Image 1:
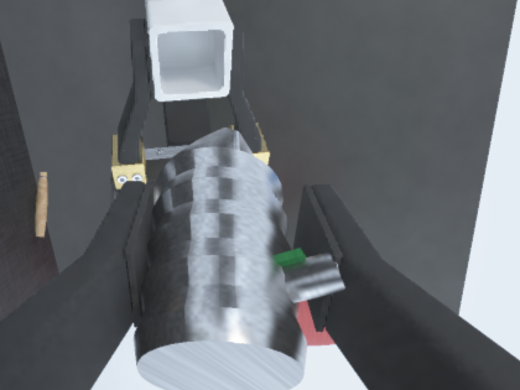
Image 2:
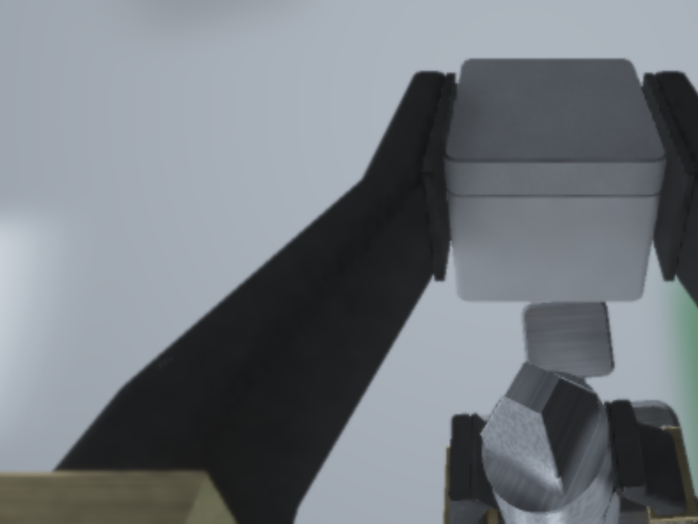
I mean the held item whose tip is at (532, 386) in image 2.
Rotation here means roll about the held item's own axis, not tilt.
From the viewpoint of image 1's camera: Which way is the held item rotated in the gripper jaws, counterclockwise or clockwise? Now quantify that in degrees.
counterclockwise, 31°
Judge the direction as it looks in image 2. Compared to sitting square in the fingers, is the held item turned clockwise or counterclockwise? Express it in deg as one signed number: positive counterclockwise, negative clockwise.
-31
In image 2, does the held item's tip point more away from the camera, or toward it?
toward
